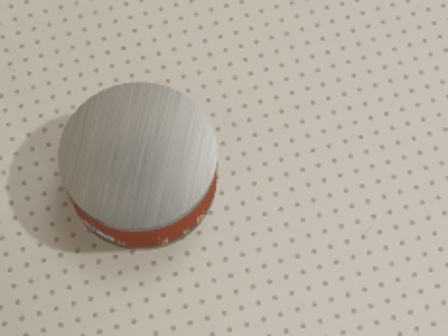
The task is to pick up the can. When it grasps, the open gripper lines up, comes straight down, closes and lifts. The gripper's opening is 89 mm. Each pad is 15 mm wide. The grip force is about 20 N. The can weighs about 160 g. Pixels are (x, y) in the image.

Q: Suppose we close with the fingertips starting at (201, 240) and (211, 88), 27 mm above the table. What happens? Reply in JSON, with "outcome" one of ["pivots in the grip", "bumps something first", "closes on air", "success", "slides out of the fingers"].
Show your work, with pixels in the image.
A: Way in: clear.
The fingers overlap it by 8 mm from their tips.
They meet a corner or a slope.
That's too steep for friction to hold.
Answer: {"outcome": "slides out of the fingers"}
